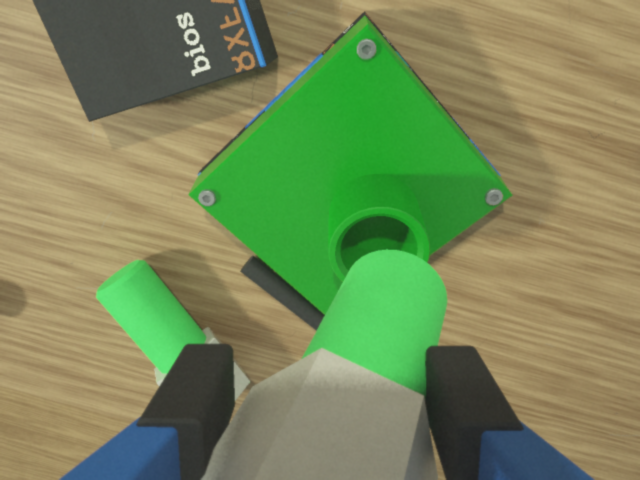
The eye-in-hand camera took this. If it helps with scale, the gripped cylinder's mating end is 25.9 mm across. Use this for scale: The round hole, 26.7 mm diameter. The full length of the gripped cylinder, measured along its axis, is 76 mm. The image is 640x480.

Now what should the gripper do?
Swing the gripped cylinder's tail end 17° right and 4° farther from the camera, pivoting on its tip. Move the gripped cylinder 3.2 mm left and 16.9 mm farther from the camera. Then push it straight in.
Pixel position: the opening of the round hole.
[379, 253]
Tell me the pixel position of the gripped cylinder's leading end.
[396, 291]
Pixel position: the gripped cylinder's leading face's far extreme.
[401, 326]
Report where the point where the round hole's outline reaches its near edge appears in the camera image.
[373, 219]
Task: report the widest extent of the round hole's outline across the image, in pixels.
78
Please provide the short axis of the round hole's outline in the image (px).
66
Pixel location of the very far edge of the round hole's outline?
[384, 284]
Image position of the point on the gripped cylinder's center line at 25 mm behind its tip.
[373, 352]
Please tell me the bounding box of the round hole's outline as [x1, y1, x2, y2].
[340, 218, 418, 285]
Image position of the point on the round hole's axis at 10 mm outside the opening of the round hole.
[381, 268]
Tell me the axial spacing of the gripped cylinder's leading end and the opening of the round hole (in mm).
47.8
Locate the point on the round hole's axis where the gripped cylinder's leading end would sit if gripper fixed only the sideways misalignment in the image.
[392, 344]
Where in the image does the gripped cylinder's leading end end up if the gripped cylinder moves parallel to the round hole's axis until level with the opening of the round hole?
[381, 207]
